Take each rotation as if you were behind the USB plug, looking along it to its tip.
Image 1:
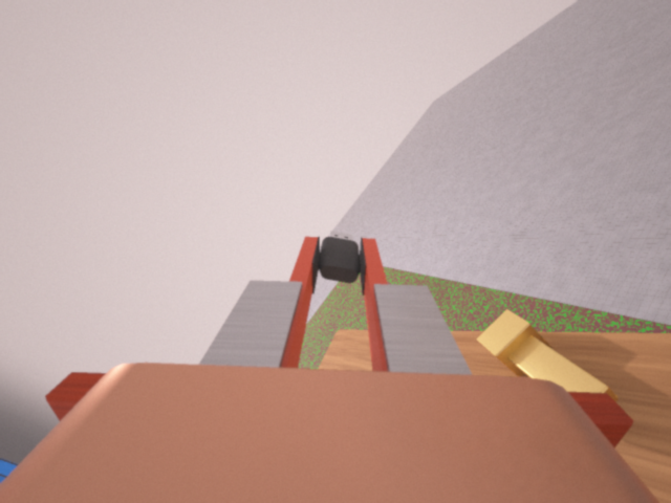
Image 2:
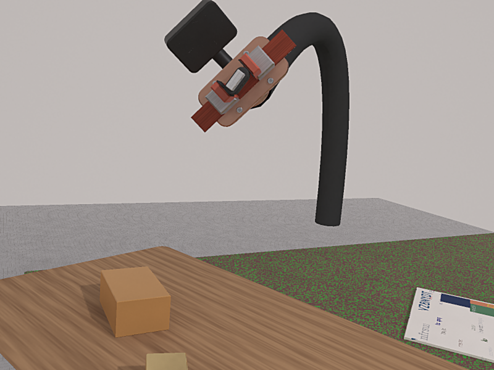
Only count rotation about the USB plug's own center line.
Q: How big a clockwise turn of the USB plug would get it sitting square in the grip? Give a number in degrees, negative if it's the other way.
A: -10
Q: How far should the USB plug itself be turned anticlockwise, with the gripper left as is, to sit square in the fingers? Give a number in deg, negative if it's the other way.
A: 10
